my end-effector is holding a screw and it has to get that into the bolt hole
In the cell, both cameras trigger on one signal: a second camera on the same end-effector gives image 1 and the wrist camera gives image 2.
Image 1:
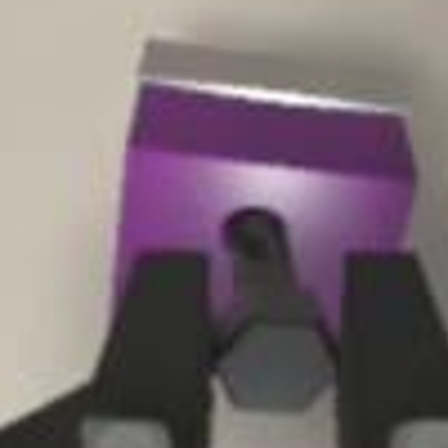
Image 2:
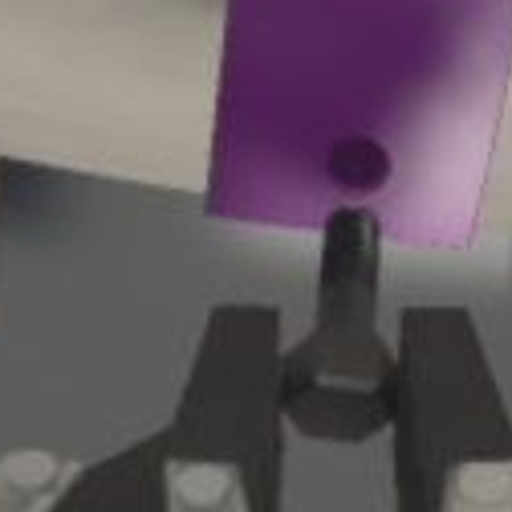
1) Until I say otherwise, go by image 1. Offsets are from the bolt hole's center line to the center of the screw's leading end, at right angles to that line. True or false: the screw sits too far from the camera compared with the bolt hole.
False
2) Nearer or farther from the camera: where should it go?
farther
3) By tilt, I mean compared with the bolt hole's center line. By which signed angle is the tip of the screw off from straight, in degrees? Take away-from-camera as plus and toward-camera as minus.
+12°
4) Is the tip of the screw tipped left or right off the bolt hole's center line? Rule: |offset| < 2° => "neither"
left
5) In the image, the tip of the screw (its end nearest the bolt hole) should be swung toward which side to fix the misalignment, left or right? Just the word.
right
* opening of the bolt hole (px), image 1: (253, 233)
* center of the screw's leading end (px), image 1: (258, 240)
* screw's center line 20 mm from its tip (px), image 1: (269, 312)
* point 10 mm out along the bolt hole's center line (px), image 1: (253, 276)
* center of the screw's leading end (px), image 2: (352, 225)
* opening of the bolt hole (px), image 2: (357, 167)
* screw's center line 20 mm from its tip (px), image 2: (344, 333)
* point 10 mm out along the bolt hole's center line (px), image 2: (359, 201)
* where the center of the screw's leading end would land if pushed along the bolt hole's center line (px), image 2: (351, 196)
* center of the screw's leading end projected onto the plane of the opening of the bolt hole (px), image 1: (259, 205)
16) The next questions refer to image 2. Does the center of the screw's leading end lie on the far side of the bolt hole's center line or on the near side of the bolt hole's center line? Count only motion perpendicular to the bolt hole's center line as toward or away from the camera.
far side
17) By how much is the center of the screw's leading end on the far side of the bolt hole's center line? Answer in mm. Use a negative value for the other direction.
+4.9
